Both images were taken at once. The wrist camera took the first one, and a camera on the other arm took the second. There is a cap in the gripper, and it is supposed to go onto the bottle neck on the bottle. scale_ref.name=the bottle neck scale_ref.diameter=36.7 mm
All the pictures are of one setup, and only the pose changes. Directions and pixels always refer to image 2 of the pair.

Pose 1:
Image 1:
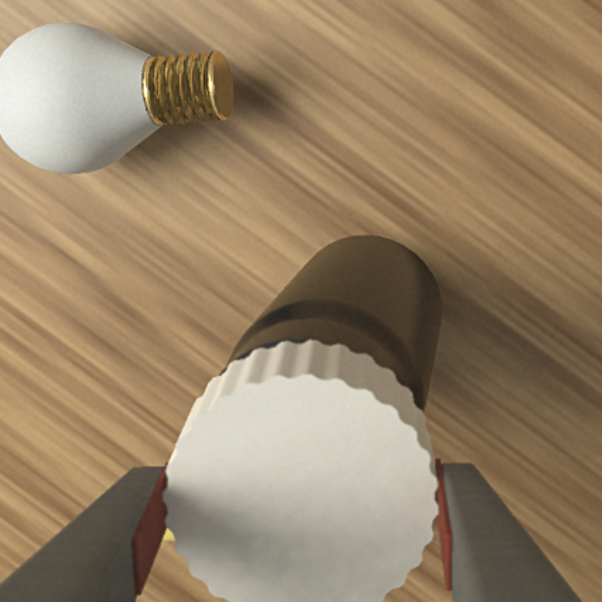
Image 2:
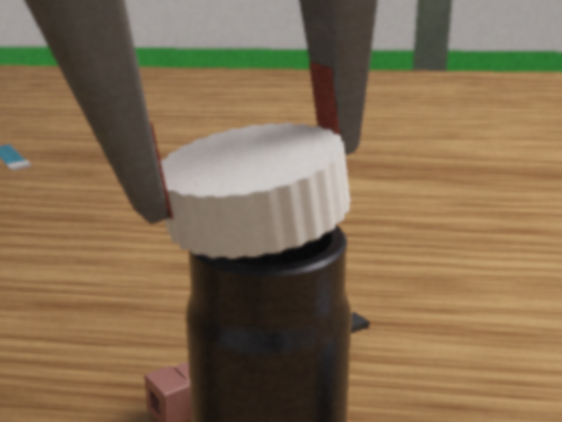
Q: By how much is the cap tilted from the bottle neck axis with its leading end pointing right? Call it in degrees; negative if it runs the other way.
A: 8
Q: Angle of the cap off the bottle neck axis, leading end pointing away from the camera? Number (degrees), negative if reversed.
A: 1
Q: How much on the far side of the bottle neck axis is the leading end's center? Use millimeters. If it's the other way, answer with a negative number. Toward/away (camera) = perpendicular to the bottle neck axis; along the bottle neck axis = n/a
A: -1.3
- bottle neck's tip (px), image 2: (267, 236)
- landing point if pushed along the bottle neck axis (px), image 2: (258, 238)
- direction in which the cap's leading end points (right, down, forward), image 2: [0.17, 0.88, 0.44]
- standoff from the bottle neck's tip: 6.3 mm

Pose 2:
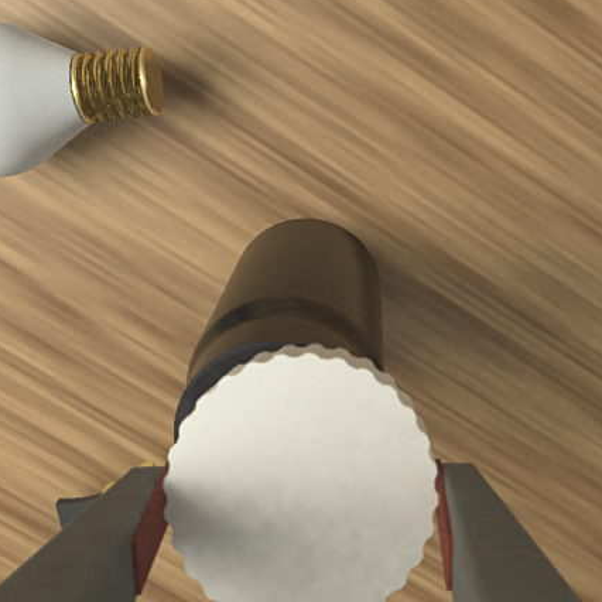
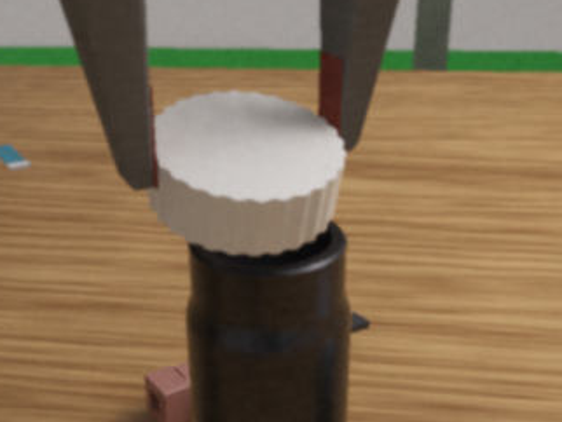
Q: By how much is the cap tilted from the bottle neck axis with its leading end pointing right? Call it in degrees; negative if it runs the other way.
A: -7
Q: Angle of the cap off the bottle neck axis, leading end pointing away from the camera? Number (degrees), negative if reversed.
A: 14
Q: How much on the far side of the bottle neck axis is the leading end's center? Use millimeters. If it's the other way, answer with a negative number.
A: -3.4
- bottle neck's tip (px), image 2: (267, 236)
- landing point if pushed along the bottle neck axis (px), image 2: (242, 243)
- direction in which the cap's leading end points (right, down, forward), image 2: [-0.09, 0.76, 0.64]
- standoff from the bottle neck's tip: 12.0 mm

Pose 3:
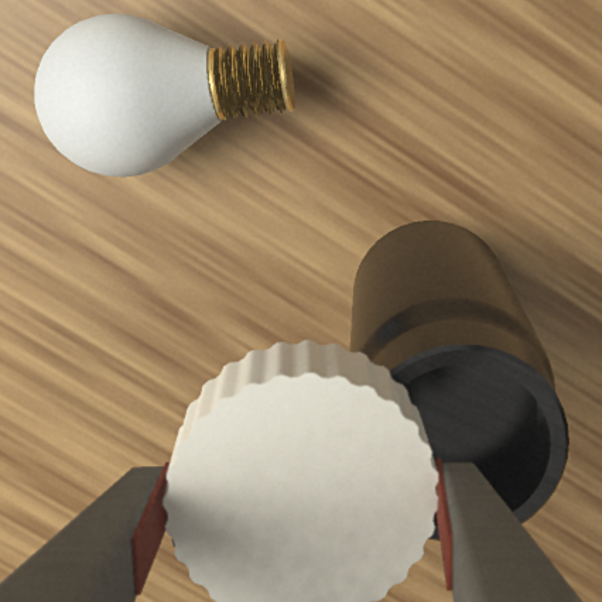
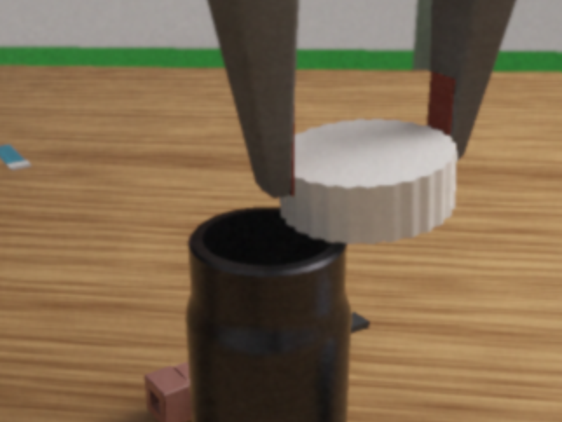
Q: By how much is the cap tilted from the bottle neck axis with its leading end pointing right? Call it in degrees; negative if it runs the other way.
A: 4
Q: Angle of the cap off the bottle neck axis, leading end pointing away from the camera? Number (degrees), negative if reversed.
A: 3
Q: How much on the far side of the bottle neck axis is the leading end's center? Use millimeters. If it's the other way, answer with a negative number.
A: 13.7
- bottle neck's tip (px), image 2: (267, 236)
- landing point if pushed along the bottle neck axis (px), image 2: (365, 213)
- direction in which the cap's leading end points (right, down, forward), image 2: [0.10, 0.88, 0.47]
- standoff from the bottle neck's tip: 2.8 mm

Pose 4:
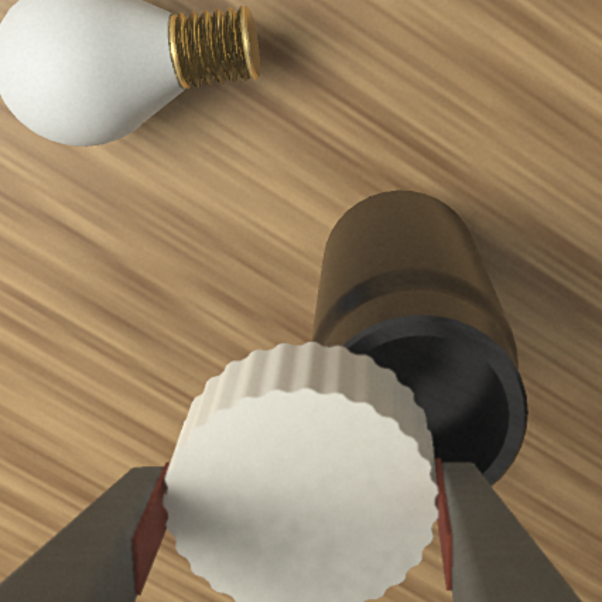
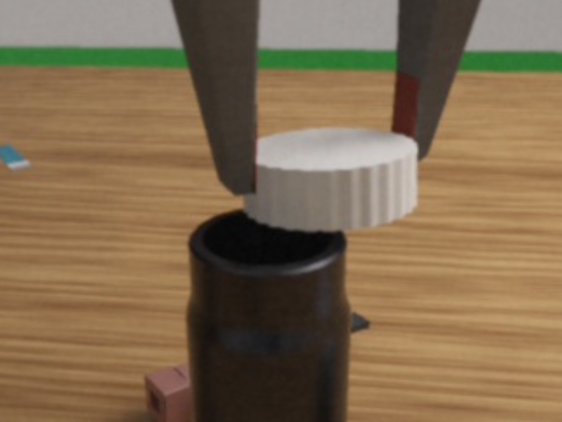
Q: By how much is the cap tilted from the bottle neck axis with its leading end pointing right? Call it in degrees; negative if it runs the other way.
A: 2
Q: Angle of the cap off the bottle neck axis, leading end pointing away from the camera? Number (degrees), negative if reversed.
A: -5
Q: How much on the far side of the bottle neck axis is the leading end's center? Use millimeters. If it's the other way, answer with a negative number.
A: 12.9
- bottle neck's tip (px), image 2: (267, 236)
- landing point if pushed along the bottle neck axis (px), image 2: (328, 214)
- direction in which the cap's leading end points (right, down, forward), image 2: [0.06, 0.94, 0.34]
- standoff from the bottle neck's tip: 3.0 mm

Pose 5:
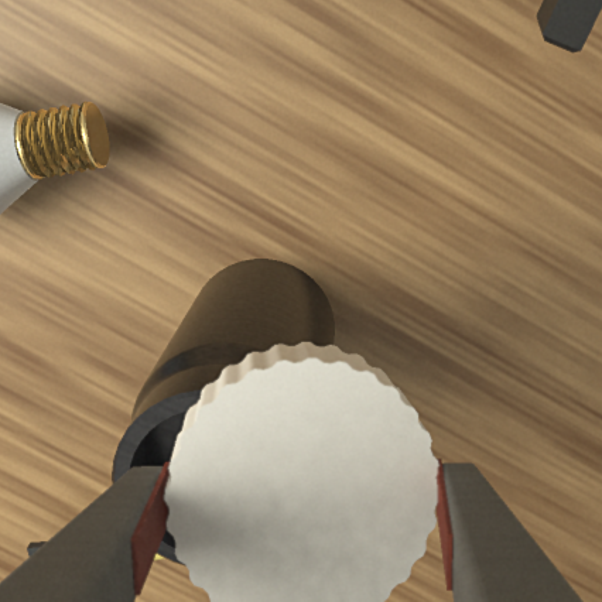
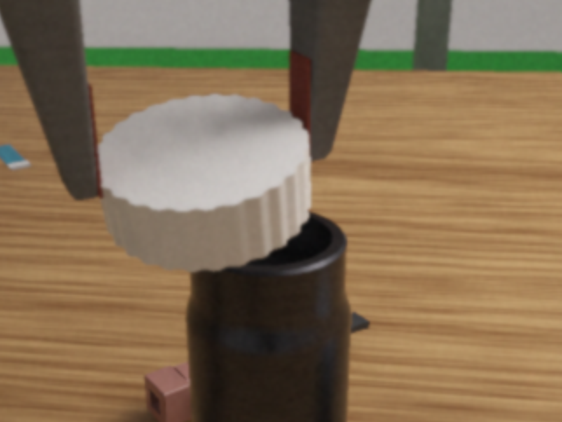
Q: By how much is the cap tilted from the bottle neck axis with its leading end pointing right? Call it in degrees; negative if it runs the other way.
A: 3
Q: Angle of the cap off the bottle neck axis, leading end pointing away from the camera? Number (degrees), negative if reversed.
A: 13
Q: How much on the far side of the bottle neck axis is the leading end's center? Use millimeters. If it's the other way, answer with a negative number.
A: -17.8
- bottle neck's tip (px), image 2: (267, 236)
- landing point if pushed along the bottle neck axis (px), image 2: (211, 273)
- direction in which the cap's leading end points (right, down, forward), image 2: [0.08, 0.78, 0.62]
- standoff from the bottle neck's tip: 15.7 mm

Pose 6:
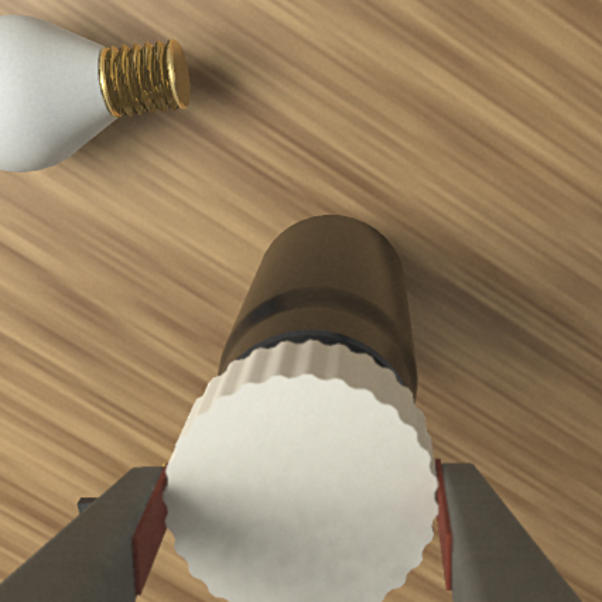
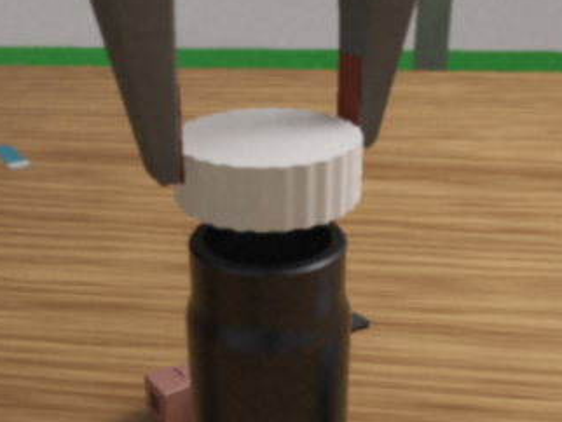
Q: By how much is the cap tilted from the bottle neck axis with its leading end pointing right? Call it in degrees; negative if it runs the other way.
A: 0
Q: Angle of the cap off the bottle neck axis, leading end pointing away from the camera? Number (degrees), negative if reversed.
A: 0
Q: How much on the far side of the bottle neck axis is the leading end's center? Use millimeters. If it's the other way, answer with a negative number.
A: 0.0
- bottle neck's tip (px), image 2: (267, 236)
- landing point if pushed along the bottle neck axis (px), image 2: (267, 236)
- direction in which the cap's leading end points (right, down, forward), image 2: [0.02, 0.90, 0.43]
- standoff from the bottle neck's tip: 10.6 mm
